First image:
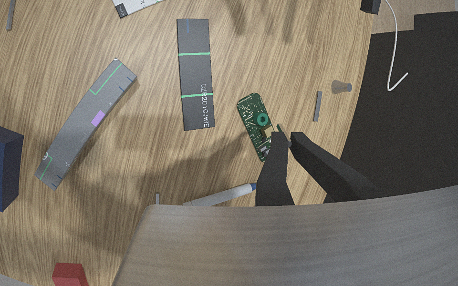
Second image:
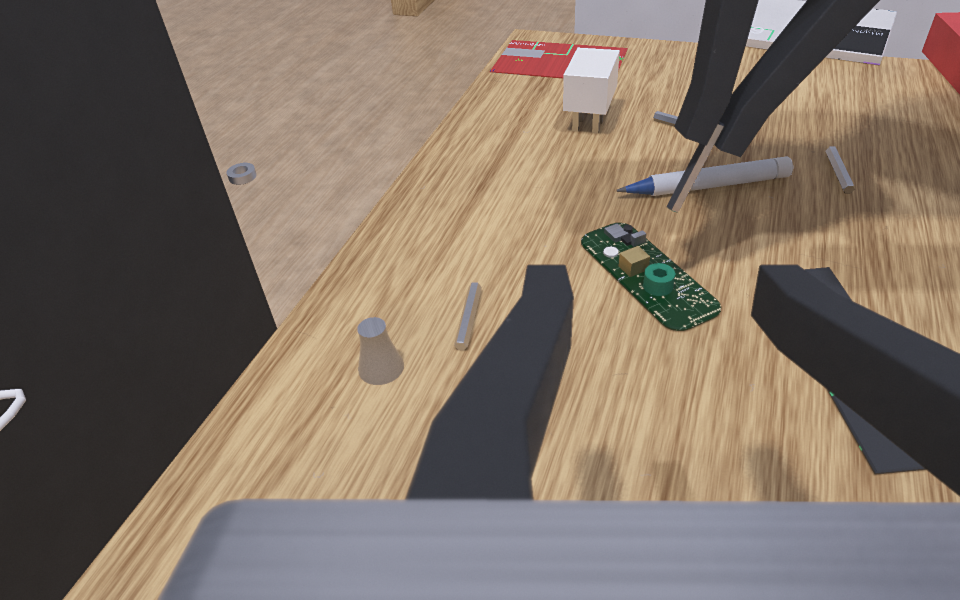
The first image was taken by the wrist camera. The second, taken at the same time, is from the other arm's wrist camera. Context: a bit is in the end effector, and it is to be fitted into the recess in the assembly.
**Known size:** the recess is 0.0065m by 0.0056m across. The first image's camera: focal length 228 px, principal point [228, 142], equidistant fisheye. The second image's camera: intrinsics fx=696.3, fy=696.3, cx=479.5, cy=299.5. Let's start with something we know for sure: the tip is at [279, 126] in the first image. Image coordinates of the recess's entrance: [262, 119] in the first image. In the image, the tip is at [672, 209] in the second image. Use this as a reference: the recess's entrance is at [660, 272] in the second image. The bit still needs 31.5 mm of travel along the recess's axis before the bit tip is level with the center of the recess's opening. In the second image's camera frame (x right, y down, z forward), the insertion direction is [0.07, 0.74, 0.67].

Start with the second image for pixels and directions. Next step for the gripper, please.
Swing the bit's tail end 19 degrees left and 18 degrees to the near side, pivoting on its tip. Turn it 24 degrees counterclockwise, as seen from its tail end. Shift the bit 1.3 mm left and 2.3 mm to the near side. Then guide it straight in.
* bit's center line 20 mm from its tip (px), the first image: [284, 134]
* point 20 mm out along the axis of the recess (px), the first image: [274, 122]
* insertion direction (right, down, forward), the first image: [-0.38, -0.21, 0.90]
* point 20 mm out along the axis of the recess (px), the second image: [665, 235]
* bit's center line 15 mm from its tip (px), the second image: [690, 176]
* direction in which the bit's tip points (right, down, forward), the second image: [-0.33, 0.81, 0.48]
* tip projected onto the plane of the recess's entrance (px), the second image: [663, 269]
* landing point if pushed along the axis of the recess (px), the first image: [261, 121]
